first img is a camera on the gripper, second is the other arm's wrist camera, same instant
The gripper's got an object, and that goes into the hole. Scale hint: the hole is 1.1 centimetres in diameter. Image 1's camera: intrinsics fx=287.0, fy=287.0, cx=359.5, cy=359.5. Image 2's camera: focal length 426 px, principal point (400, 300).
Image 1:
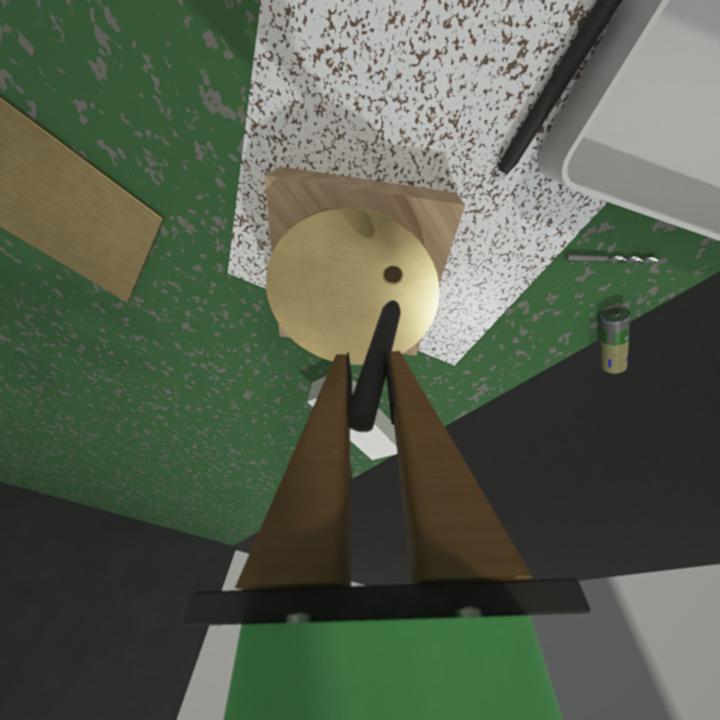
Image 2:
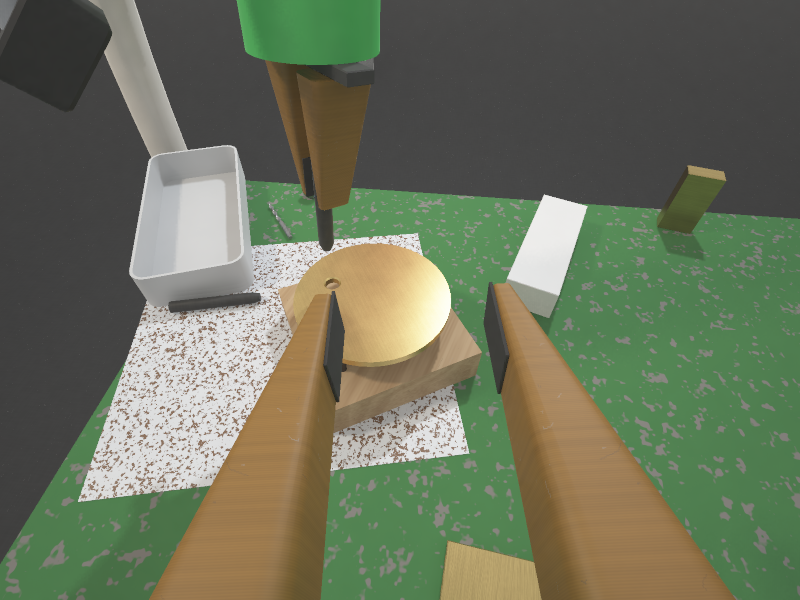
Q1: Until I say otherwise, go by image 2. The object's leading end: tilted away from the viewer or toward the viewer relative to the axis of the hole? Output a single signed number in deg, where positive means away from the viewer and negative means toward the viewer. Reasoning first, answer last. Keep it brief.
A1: Leading end at (326, 247)
30 mm back along its center line: (324, 216)
If it were straight, that would be at (321, 212)
The difference has a component of 4.1 px toward the viewer
At about 0.98 px/mm, that's 4.1 / 0.98 = 4.2 mm
Its tail end leans asin(4.2 / 30) = 8° that way, so its leading end points away from the viewer
Final answer: 8
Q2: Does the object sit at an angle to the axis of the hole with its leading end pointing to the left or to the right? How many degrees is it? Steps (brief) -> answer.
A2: Leading end at (326, 247)
30 mm back along its center line: (324, 216)
If it were straight, that would be at (321, 212)
The difference has a component of 2.6 px to the right
At about 1.59 px/mm, that's 2.6 / 1.59 = 1.6 mm
Its tail end leans asin(1.6 / 30) = 3° that way, so its leading end points to the left
Final answer: Left, 3°
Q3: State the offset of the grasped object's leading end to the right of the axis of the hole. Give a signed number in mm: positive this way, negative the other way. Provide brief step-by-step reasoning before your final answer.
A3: Leading end at (326, 247), hole at (332, 283)
Gap along the axis ≈ 35.5 mm
Pushed straight in, it lands at (332, 282)
Its miss has a component of 0.1 px to the right
Scale that way ≈ 1.34 px/mm
Offset = 0.1 / 1.34 = 0.1 mm
Final answer: 0.1
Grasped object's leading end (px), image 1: (393, 305)
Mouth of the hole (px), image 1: (392, 275)
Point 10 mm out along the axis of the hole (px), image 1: (392, 283)
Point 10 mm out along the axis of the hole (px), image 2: (330, 273)
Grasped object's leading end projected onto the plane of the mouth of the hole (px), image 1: (392, 275)
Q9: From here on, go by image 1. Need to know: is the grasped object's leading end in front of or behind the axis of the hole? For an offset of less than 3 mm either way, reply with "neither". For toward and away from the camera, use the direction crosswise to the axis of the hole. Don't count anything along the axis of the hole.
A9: neither
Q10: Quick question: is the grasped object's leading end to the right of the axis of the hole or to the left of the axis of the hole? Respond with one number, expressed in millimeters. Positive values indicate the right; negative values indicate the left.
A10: 0.2
